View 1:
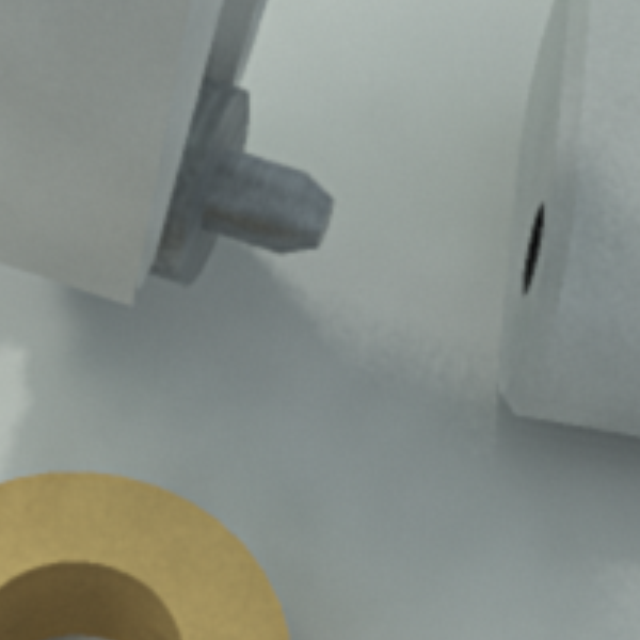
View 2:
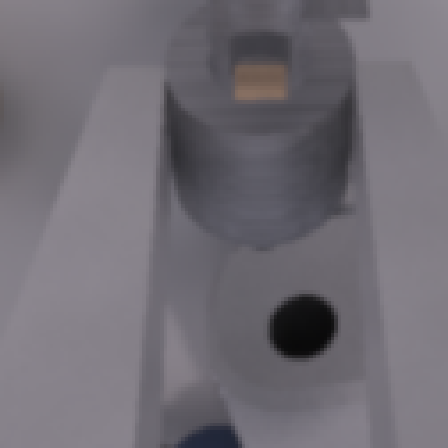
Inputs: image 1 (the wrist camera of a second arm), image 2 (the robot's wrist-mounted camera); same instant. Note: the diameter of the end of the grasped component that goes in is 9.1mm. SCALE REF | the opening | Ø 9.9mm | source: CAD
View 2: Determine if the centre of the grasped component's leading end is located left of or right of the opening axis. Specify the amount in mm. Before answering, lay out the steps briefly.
Tip at [262, 232], opening at [302, 326]
Gap along the axis ≈ 22.2 mm
Pushed straight in, it lands at [293, 327]
Its miss has a component of 9.4 px left
Scale that way ≈ 7.32 px/mm
Offset = 9.4 / 7.32 = 1.3 mm
Final answer: left, 1.3 mm
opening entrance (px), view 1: [533, 249]
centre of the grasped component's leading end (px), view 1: [326, 223]
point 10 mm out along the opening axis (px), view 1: [440, 233]
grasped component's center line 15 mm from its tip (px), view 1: [193, 181]
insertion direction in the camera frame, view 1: [0.99, 0.17, 0.00]
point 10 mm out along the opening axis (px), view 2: [289, 285]
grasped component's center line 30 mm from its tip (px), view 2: [260, 70]
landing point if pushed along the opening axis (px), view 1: [532, 259]
